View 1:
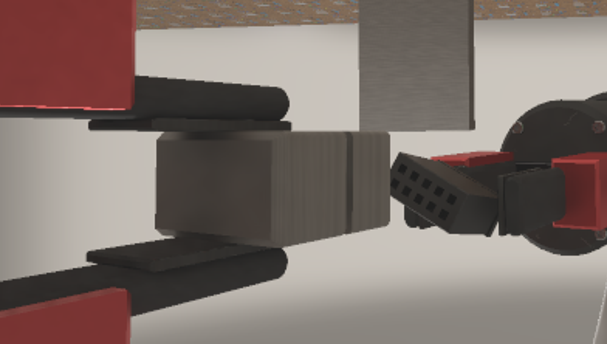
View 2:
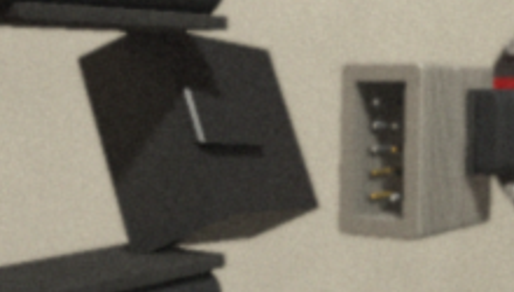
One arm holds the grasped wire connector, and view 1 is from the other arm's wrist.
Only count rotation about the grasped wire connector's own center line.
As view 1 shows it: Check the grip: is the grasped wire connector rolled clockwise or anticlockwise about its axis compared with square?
Clockwise
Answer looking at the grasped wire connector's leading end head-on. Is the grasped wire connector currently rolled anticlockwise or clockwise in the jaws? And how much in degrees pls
24° clockwise
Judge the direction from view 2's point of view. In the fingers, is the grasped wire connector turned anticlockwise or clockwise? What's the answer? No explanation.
Anticlockwise
